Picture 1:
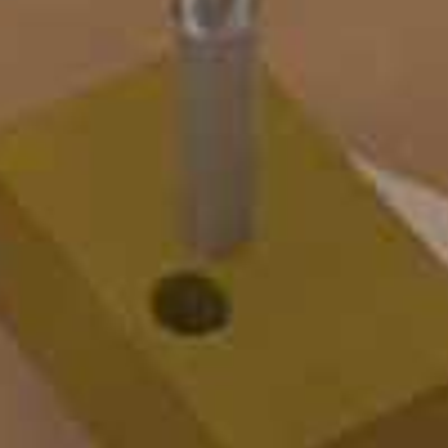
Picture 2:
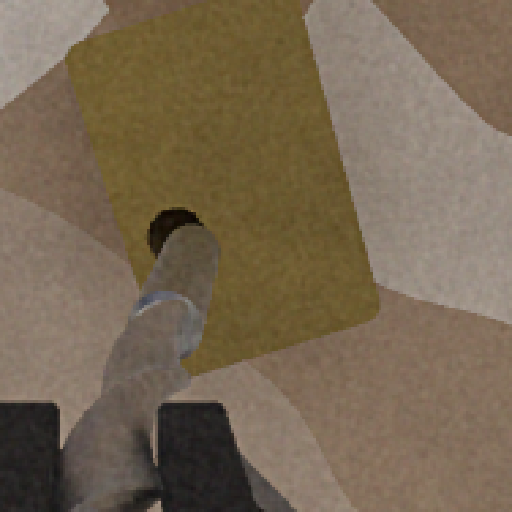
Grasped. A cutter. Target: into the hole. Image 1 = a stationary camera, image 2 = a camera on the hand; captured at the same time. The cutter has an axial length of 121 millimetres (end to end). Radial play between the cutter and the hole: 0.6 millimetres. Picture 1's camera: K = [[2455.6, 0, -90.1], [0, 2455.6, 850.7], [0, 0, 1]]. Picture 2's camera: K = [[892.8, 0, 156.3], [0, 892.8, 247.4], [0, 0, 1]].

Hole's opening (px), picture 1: [190, 303]
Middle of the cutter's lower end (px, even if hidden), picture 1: [218, 235]
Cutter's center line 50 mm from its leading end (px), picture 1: [216, 19]
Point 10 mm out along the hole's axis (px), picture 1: [199, 262]
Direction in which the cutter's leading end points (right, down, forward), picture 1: [0.12, 0.40, 0.91]
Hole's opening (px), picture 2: [176, 236]
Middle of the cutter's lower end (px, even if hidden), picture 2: [192, 251]
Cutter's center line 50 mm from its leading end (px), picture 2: [166, 321]
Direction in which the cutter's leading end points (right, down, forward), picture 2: [0.12, -0.23, 0.96]
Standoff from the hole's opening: 16 mm
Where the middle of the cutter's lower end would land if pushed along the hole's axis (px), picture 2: [186, 237]
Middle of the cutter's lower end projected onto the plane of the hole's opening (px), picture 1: [205, 302]

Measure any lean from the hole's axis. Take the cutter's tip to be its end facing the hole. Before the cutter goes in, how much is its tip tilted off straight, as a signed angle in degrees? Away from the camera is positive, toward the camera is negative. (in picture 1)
+7°

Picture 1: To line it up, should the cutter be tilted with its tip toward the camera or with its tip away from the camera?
Tilt it 7° with its tip toward the camera.

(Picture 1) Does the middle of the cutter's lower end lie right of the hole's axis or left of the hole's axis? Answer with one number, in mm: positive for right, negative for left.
2

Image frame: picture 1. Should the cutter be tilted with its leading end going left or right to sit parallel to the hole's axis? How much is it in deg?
Left, 8 degrees
